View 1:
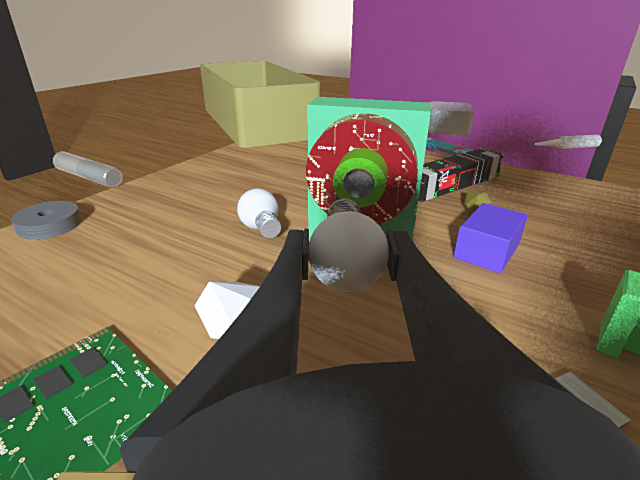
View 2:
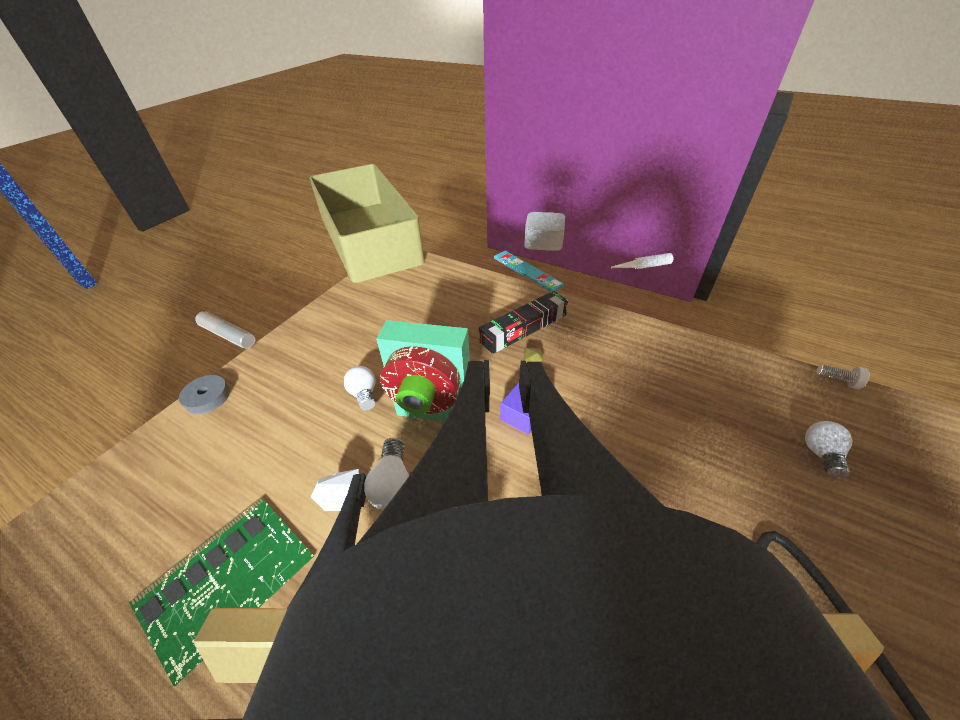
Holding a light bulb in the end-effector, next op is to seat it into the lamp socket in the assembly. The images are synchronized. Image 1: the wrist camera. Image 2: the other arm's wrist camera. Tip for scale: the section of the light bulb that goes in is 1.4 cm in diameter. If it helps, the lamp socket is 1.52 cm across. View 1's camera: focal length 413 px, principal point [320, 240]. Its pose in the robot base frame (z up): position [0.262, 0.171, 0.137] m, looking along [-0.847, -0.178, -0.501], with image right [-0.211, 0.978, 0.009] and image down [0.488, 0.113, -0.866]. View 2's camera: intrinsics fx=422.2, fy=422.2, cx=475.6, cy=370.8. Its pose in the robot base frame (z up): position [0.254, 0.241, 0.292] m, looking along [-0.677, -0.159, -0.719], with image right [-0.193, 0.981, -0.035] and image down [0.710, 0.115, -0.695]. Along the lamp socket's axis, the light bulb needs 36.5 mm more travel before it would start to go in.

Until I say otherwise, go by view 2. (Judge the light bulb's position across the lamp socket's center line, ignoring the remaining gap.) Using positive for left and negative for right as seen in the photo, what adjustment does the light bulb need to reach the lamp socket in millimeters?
-1.8 mm

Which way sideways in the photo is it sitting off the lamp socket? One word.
left

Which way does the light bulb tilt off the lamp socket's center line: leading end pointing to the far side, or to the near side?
Far side

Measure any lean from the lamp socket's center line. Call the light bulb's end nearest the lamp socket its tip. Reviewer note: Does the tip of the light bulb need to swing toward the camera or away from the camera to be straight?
The tip needs to swing 5° toward the camera.

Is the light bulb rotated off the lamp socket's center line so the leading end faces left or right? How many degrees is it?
11° left

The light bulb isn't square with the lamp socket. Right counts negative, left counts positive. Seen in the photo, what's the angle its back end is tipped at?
-11°

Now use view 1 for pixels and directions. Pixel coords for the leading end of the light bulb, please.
[343, 213]

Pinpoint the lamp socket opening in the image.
[358, 183]

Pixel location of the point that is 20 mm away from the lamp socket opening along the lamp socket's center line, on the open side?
[352, 199]

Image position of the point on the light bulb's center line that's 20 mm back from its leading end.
[346, 236]

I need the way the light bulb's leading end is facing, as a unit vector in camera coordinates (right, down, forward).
[0.00, -0.49, 0.87]

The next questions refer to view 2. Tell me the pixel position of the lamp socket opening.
[412, 402]

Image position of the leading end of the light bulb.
[394, 443]

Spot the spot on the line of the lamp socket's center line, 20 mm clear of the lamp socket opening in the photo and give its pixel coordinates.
[404, 424]

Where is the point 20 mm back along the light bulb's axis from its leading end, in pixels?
[390, 470]

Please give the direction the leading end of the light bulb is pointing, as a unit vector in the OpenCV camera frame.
[-0.02, -0.71, 0.71]

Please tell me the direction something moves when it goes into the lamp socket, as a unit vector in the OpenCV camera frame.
[0.19, -0.71, 0.68]

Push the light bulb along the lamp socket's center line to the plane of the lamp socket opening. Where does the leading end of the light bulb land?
[410, 401]

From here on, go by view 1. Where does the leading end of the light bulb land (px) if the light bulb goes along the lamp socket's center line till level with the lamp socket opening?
[355, 180]

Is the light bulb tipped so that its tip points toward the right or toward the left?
Its tip points toward the left.

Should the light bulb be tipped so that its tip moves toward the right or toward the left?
Its tip should move toward the right.
